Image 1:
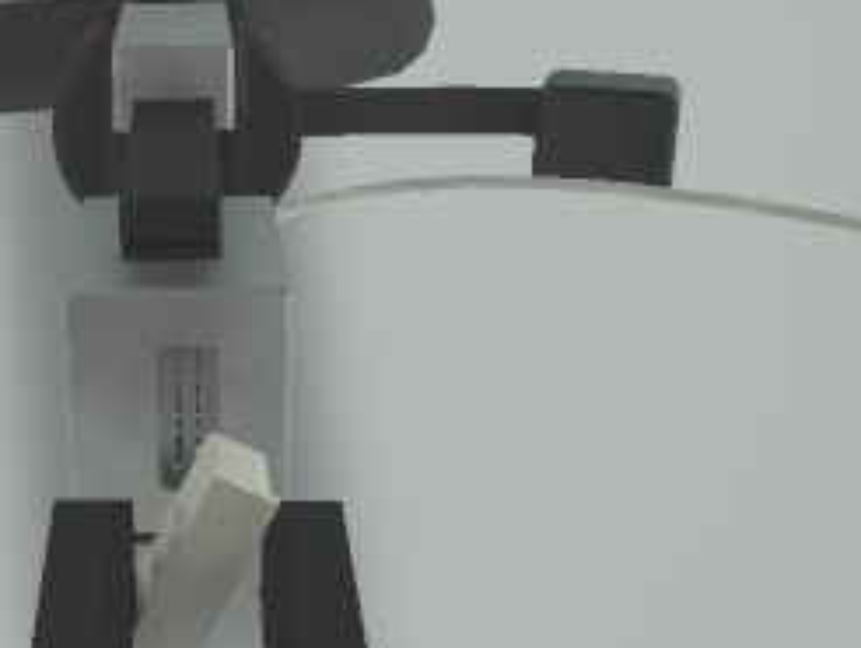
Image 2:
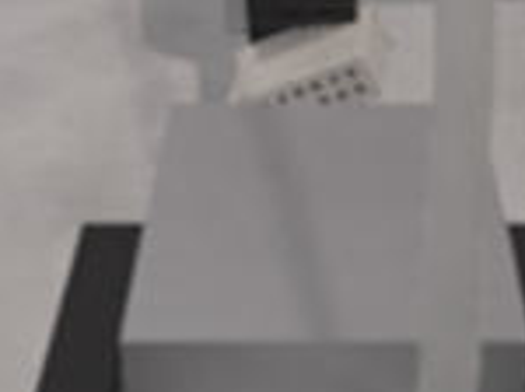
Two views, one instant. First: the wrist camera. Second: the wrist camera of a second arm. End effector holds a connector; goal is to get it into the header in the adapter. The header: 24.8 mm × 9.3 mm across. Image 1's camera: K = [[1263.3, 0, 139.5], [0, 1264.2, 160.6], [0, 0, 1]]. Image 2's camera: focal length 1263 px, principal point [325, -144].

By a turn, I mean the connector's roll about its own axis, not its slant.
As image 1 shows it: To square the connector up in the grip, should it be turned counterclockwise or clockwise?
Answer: counterclockwise
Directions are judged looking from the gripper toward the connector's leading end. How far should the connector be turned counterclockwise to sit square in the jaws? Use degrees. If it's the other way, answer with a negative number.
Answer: 26
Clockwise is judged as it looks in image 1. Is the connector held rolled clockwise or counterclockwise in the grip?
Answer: clockwise
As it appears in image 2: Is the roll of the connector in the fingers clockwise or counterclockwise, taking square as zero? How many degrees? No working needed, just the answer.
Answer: 26° counterclockwise
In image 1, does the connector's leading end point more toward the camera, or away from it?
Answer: away
